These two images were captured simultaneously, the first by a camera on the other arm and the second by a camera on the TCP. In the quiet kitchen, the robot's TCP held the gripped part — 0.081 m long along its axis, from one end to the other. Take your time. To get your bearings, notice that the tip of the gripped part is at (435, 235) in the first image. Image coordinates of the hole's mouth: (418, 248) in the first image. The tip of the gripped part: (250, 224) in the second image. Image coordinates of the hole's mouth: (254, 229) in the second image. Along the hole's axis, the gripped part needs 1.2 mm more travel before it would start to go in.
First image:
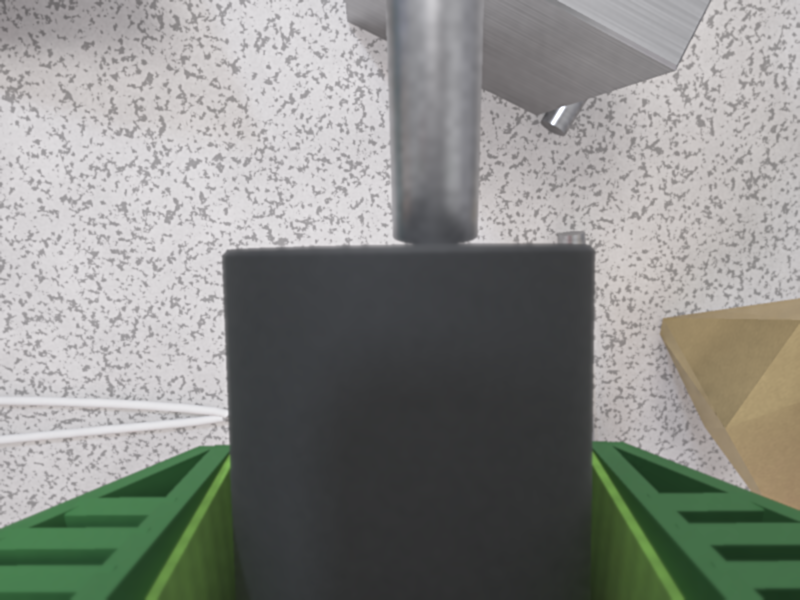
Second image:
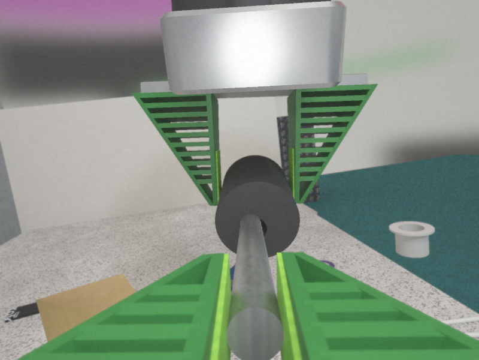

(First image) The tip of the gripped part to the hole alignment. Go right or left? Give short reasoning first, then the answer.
Tip at (435, 235), hole at (418, 248)
Gap along the axis ≈ 1.2 mm
Pushed straight in, it lands at (435, 247)
Its miss has a component of 16.4 px right
Scale that way ≈ 9.62 px/mm
Offset = 16.4 / 9.62 = 1.7 mm
Final answer: left

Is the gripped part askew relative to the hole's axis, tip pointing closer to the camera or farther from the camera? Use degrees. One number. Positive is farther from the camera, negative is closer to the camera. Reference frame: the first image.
15

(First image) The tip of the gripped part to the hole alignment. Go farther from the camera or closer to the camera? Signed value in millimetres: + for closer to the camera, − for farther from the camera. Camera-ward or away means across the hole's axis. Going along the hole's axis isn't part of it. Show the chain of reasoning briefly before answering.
The first image: tip at (435, 235), hole at (418, 248)
The second image: tip at (250, 224), hole at (254, 229)
Let g be the gap along the axis, d the offset away from the first image's camera, and s the offset to the right in the first image
s ≈ 1.7 mm
In the first image it looks 1.3 mm out along the axis: 1.0 g - 0.01 d = 1.3
In the second image it looks -2.1 mm out along the axis: 0.46 g + 0.89 d - 0.05 s = -2.1
Solving: g = 1.3 mm, d = -2.9 mm
Final answer: -2.9
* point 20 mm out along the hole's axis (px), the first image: (416, 55)
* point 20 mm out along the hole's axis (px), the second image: (255, 255)
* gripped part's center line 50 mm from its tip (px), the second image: (252, 265)
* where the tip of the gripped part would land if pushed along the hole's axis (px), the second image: (250, 222)

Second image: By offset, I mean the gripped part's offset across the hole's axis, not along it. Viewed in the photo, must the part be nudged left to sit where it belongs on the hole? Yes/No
No

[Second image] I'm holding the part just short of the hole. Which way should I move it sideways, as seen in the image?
Right.
